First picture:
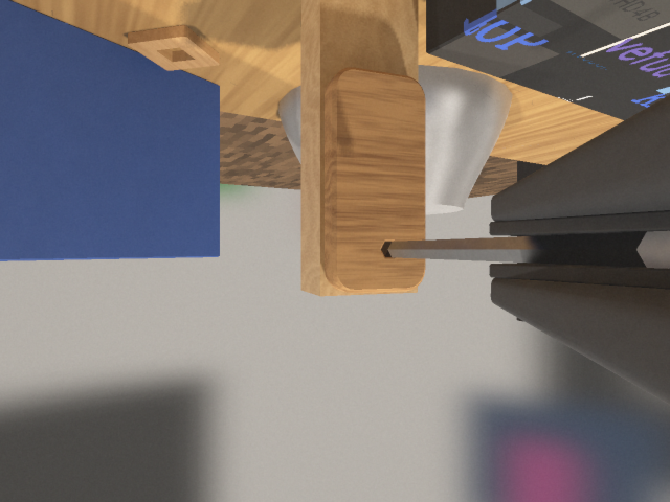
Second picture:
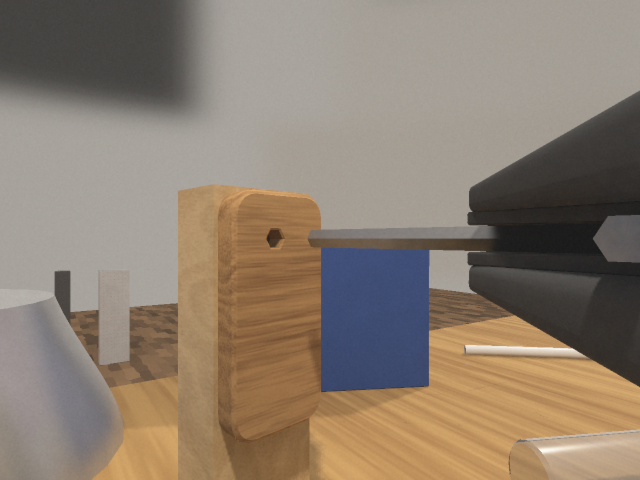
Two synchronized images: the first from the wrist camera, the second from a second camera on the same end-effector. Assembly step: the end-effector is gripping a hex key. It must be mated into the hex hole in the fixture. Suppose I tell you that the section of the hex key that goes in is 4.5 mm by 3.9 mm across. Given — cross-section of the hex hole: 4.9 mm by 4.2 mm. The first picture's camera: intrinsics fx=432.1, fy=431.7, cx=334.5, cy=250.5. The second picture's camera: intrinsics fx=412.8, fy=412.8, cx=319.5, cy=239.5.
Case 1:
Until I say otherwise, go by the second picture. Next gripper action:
Shift the hex key 3.5 mm towards the camera. Then push it straight in.
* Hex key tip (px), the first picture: (395, 249)
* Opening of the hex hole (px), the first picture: (389, 249)
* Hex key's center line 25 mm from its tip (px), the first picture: (461, 249)
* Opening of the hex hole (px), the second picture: (275, 238)
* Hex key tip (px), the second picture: (313, 238)
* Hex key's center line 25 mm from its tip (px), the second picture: (407, 238)
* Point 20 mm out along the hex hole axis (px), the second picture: (336, 238)
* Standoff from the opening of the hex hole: 9.5 mm
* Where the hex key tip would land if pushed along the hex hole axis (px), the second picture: (287, 238)
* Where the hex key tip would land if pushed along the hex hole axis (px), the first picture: (377, 249)

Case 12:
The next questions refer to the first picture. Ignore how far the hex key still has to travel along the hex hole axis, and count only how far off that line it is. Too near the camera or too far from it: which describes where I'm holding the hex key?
Too near the camera.
